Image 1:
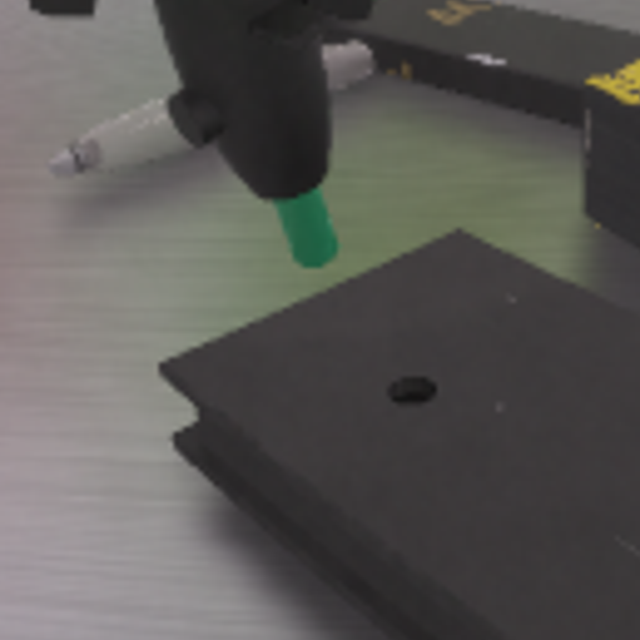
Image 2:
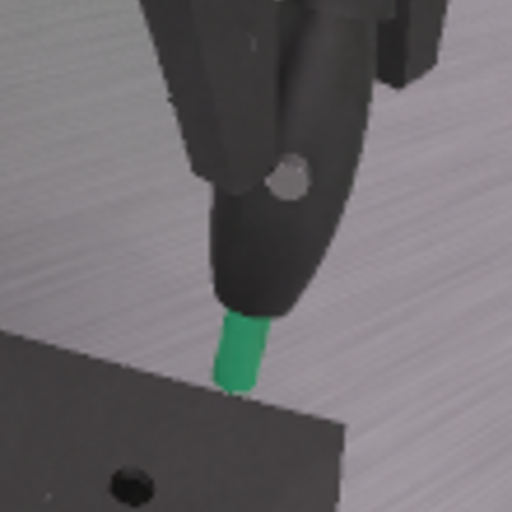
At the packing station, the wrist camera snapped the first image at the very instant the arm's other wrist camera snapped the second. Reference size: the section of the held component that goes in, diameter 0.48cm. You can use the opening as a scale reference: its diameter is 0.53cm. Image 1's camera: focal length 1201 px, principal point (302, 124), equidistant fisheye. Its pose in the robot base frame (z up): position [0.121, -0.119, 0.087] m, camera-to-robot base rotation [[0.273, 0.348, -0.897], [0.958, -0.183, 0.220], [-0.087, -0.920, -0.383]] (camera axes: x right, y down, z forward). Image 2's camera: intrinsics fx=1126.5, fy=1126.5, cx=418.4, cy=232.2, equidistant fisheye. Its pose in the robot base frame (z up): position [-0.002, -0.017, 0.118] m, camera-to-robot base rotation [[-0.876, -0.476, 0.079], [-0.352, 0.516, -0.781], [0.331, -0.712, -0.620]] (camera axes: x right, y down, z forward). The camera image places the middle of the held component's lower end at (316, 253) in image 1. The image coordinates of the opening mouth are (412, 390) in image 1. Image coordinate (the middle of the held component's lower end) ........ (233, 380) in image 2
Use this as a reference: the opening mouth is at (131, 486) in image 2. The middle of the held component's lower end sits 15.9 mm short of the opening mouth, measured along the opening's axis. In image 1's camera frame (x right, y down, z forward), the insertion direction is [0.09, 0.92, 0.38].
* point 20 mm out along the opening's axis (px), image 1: (403, 223)
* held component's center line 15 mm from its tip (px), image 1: (276, 135)
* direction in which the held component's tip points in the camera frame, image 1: [0.26, 0.80, 0.54]
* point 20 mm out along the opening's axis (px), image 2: (161, 375)
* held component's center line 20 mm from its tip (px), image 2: (274, 213)
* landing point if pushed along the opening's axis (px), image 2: (204, 465)
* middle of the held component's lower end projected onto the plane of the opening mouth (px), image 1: (328, 381)

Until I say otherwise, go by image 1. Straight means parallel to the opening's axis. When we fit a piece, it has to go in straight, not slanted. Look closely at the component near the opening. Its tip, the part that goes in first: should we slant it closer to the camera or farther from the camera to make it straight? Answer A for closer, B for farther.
A

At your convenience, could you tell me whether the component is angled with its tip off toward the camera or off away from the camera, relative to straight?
Away

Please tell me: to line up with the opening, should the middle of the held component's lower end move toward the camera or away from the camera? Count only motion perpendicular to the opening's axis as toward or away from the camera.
toward

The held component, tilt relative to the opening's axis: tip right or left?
right

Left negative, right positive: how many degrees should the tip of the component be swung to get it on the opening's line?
-10°

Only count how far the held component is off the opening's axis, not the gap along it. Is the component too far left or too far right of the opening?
left

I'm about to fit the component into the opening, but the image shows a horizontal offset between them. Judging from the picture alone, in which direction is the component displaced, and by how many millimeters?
Left, 8.8 mm.
